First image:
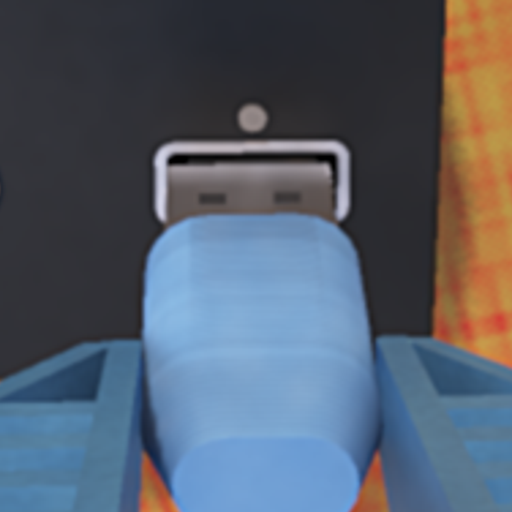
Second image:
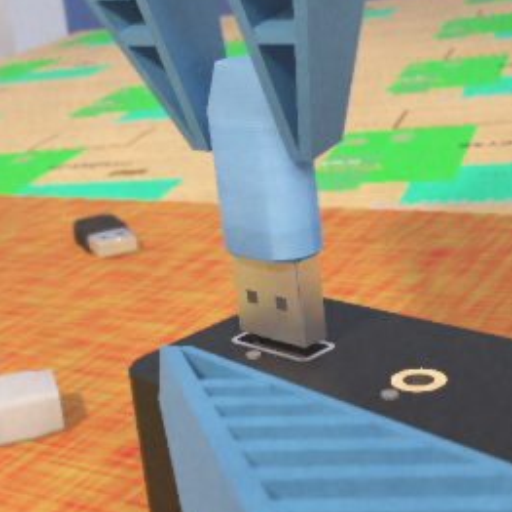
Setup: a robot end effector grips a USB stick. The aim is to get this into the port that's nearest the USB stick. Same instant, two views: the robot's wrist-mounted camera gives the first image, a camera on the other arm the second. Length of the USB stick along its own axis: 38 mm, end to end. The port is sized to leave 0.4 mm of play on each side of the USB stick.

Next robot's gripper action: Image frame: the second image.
It's lined up and straight, so slide it straight in.
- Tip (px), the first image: (247, 191)
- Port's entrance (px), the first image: (252, 183)
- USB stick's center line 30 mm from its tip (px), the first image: (261, 413)
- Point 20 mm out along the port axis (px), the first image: (261, 319)
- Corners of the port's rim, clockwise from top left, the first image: (165, 152), (339, 150), (337, 214), (167, 216)
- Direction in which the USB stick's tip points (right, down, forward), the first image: [-0.03, -0.39, 0.92]
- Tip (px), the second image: (282, 334)
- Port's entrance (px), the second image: (281, 342)
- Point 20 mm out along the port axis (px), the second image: (265, 200)
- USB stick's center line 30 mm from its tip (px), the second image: (257, 117)
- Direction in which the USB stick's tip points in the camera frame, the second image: [0.15, 0.96, 0.23]
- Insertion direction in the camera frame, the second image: [0.15, 0.96, 0.23]
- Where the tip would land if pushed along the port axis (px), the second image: (283, 343)
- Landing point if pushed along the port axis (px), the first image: (247, 183)

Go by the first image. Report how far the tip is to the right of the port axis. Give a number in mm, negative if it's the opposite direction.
0
